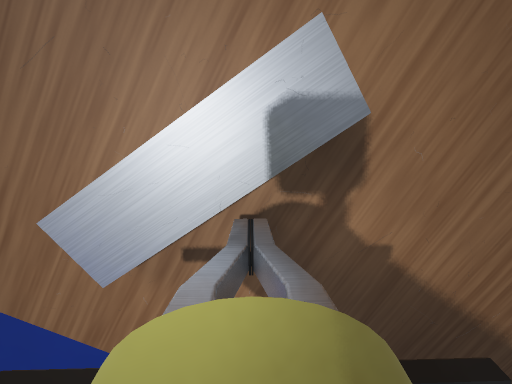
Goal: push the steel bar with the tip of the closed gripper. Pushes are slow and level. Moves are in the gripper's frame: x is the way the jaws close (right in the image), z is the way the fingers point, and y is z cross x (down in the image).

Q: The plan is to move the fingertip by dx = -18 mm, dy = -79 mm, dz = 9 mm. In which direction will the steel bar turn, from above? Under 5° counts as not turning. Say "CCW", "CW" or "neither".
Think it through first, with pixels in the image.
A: The push goes from (250, 231) to (211, 74).
In the image, it goes mostly up.
The center of mass is at (201, 166).
The push's line passes right of the center of mass.
Pushing up, right of the center of mass, turns it counterclockwise.
Answer: CCW
